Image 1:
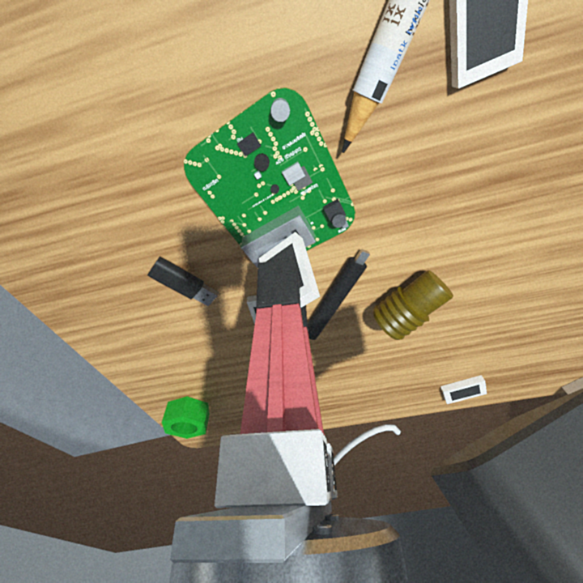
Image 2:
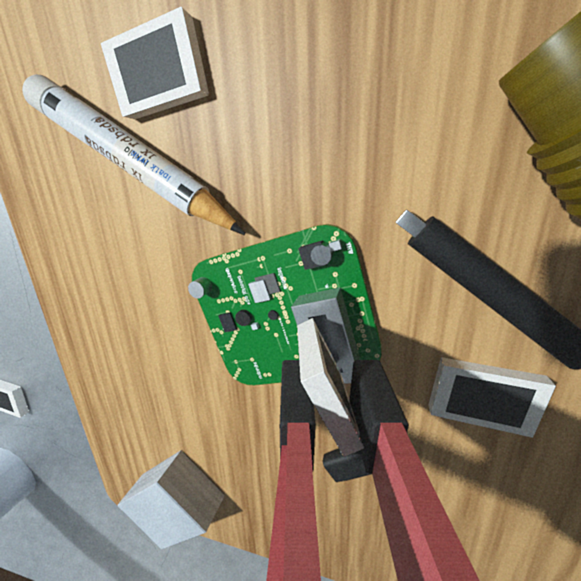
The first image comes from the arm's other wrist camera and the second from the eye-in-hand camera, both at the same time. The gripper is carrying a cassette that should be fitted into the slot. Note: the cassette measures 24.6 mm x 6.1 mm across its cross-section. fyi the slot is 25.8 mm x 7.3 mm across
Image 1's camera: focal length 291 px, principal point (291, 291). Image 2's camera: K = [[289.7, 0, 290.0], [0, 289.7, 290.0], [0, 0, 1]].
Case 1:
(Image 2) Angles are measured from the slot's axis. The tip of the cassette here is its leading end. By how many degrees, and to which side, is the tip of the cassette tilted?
14° to the left
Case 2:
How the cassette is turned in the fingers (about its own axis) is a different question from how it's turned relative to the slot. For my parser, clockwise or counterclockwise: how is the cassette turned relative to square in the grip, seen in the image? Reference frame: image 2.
counterclockwise
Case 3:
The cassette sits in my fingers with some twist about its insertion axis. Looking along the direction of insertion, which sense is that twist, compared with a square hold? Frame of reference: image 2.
Counterclockwise
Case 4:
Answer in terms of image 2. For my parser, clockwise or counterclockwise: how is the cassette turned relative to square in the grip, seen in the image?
counterclockwise
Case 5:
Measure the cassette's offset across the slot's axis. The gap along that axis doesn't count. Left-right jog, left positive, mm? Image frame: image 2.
-1.7 mm
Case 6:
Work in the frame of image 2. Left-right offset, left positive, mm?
1.7 mm
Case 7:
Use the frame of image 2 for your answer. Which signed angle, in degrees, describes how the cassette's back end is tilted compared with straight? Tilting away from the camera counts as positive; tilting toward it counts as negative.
-10°
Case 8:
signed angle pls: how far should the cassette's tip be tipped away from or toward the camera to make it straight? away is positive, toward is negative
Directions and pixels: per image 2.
-10°
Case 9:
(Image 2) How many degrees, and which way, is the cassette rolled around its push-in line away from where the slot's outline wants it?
10° counterclockwise.
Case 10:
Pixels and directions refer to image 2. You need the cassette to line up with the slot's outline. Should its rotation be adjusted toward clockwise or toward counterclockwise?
It should be adjusted toward clockwise.
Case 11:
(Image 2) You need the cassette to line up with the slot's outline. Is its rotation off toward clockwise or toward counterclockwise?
It's off toward counterclockwise.
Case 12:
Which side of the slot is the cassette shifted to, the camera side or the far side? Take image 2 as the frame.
The camera side, 1.0 mm.
